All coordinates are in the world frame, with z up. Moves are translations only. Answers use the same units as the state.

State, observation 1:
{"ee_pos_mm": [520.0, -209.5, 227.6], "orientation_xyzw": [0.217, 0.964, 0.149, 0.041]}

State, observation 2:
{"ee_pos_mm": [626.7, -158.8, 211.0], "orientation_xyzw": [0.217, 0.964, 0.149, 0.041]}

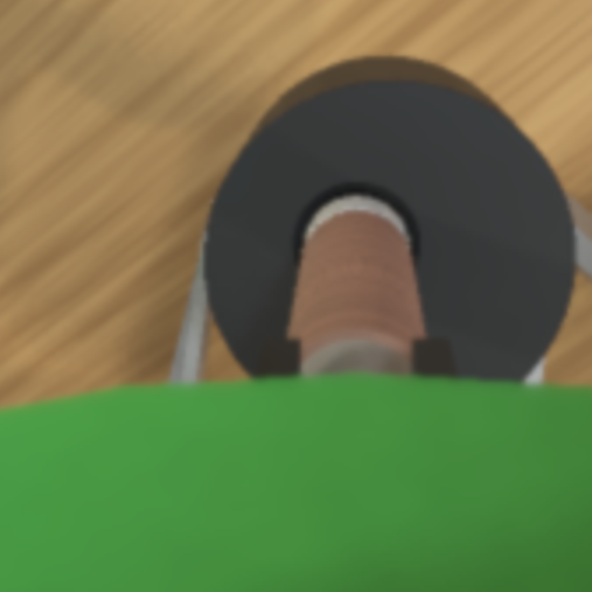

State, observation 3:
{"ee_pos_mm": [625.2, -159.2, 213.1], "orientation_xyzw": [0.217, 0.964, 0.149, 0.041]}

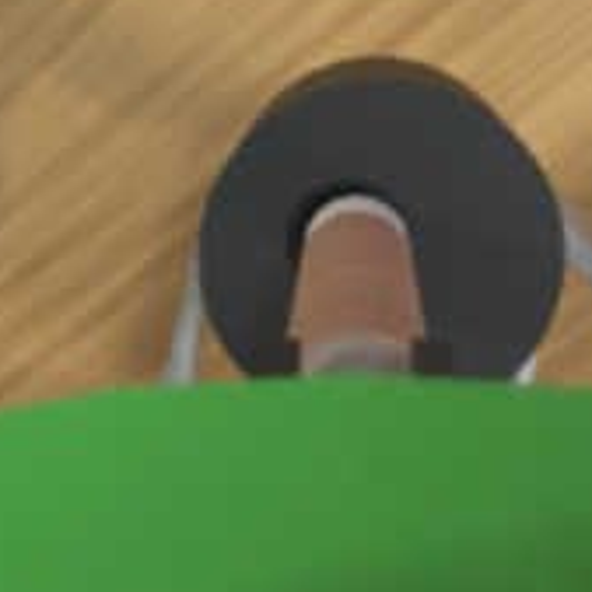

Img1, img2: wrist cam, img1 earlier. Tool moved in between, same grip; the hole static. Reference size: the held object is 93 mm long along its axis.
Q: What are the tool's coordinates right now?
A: [625.2, -159.2, 213.1]
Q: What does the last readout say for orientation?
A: [0.217, 0.964, 0.149, 0.041]
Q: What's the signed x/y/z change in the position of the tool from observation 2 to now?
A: [-1.5, -0.4, 2.1]
